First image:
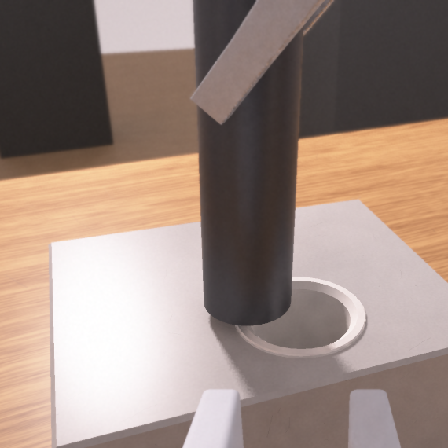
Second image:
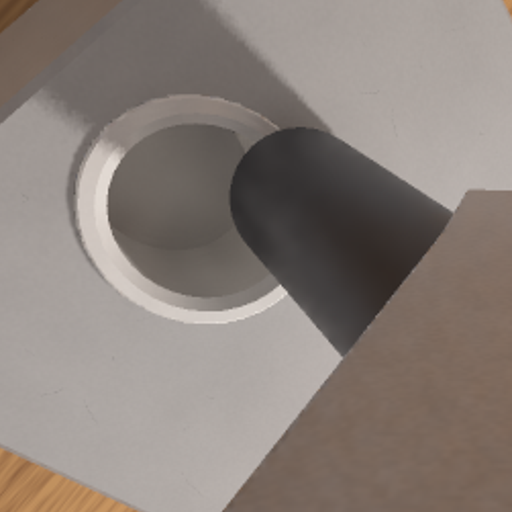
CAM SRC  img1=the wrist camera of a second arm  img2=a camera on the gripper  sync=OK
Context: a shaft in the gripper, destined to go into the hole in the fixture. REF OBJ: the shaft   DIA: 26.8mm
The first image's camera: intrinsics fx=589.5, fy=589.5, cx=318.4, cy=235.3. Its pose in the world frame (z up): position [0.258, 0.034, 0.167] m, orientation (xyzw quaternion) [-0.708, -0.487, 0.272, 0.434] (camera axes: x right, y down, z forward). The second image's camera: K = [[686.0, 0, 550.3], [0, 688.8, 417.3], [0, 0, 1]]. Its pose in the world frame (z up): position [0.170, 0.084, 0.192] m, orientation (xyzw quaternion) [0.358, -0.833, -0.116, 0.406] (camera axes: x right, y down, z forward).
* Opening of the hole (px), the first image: (300, 311)
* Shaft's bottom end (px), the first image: (247, 299)
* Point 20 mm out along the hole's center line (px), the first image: (301, 256)
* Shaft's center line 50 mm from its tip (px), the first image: (248, 145)
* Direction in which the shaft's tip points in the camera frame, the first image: [-0.06, 0.88, 0.46]
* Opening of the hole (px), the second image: (211, 219)
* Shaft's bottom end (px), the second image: (305, 202)
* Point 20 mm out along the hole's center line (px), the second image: (245, 256)
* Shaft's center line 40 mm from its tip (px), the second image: (396, 283)
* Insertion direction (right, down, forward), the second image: [-0.59, -0.48, 0.64]
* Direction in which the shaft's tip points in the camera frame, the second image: [-0.58, -0.50, 0.64]
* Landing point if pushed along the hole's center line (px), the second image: (300, 199)
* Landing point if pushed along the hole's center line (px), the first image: (247, 305)
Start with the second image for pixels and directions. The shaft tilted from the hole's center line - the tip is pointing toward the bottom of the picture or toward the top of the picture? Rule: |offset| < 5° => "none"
none
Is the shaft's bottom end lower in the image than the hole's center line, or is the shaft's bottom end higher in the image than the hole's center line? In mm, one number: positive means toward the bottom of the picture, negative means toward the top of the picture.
-0.2
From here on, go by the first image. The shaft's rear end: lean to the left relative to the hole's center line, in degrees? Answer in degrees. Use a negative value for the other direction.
-1
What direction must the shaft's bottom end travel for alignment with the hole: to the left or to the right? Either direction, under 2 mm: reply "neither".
Right
